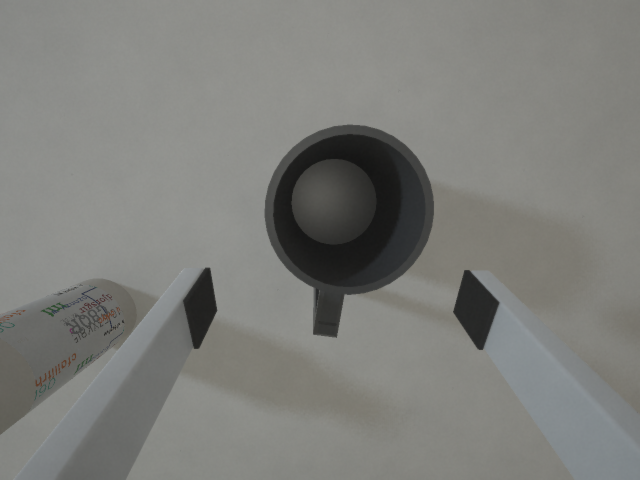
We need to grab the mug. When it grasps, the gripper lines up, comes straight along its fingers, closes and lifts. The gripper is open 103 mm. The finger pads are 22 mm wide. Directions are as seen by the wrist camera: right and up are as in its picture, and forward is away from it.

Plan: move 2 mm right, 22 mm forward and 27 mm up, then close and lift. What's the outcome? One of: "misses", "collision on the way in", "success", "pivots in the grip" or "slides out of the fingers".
success
